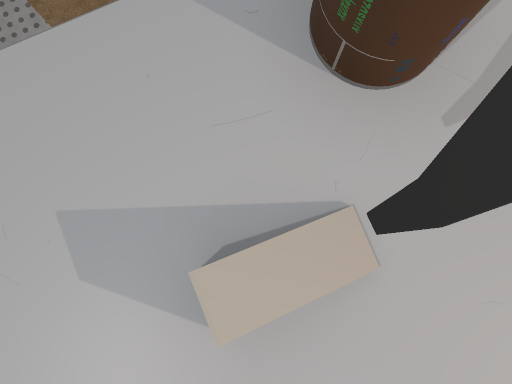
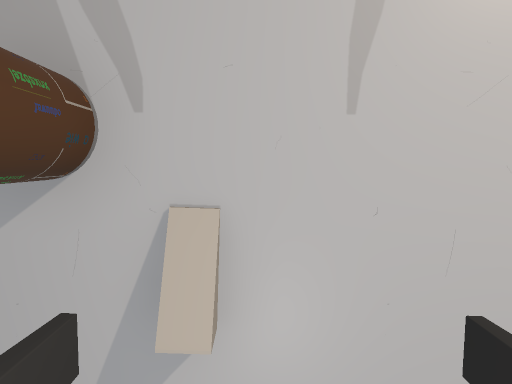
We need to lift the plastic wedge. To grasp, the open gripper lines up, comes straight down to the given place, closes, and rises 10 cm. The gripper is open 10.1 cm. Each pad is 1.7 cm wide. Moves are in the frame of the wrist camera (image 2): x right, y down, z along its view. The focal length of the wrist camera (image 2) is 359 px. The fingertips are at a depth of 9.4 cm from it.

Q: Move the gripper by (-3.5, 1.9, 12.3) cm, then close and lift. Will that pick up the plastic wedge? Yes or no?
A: Yes

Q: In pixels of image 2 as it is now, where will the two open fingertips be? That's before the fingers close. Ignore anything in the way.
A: (120, 289) and (287, 290)

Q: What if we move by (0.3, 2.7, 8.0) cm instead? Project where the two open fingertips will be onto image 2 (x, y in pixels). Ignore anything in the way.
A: (166, 329) and (375, 330)

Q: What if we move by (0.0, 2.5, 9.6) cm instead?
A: (167, 314) and (359, 316)

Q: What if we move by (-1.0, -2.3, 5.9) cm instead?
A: (123, 230) and (361, 232)
